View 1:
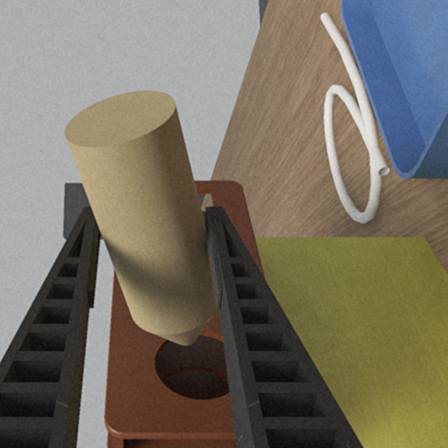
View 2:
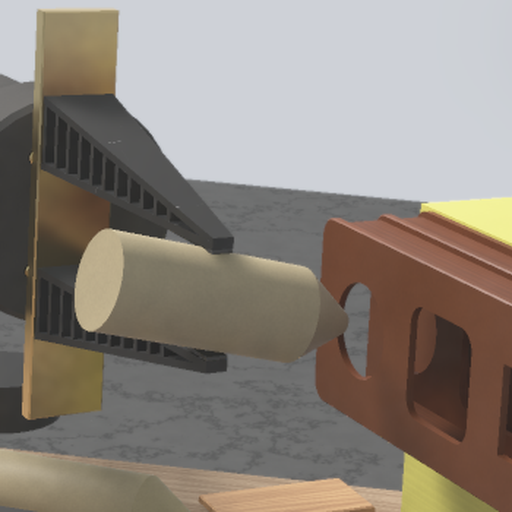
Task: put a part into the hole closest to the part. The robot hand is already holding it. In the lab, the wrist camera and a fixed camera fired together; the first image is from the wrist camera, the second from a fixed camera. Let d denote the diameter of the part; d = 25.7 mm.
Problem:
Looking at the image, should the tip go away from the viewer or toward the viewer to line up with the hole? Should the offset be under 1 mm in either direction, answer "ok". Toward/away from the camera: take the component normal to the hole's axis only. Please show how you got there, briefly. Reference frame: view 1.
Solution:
View 1: tip at (187, 338), hole at (199, 363)
View 2: tip at (342, 323), hole at (359, 331)
Let g be the gap along the axis, d the offset away from view 1's camera, and s the offset to the right in view 1
s ≈ -4.1 mm
In view 1 it looks 6.7 mm out along the axis: 0.66 g + 0.75 d + 0.01 s = 6.7
In view 2 it looks 4.3 mm out along the axis: 0.88 g - 0.43 d + 0.2 s = 4.3
Solving: g = 7.1 mm, d = 2.7 mm
Final answer: toward

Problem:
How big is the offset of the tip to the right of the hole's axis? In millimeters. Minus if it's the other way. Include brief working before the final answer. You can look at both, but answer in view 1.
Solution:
Tip at (187, 338), hole at (199, 363)
Gap along the axis ≈ 7.1 mm
Pushed straight in, it lands at (186, 354)
Its miss has a component of 14.1 px to the left
Scale that way ≈ 3.4 px/mm
Offset = 14.1 / 3.4 = 4.1 mm
Final answer: -4.1

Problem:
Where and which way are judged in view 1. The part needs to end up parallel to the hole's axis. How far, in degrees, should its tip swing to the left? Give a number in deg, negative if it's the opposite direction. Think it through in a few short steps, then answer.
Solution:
Tip at (187, 338)
50 mm back along its center line: (144, 197)
If it were straight, that would be at (195, 192)
The difference has a component of 50.9 px to the left
At about 4.12 px/mm, that's 50.9 / 4.12 = 12.4 mm
Its back end leans asin(12.4 / 50) = 14° that way, so its tip points to the right
Final answer: 14

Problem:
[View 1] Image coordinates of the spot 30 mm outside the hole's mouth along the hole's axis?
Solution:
(205, 286)

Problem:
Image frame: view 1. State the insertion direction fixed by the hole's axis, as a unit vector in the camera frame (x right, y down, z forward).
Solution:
[0.00, 0.81, 0.59]

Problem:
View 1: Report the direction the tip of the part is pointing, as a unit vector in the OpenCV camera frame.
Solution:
[0.25, 0.78, 0.57]

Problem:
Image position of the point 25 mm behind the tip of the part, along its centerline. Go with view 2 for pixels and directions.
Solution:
(262, 308)

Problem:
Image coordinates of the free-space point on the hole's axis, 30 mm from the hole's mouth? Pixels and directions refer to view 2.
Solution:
(259, 341)

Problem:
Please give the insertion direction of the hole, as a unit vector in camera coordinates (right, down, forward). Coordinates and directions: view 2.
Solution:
[0.82, -0.03, 0.57]

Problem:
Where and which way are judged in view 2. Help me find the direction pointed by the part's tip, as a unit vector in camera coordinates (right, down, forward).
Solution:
[0.78, 0.22, 0.59]

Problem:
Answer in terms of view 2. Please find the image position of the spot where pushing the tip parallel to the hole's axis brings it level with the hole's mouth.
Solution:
(366, 320)
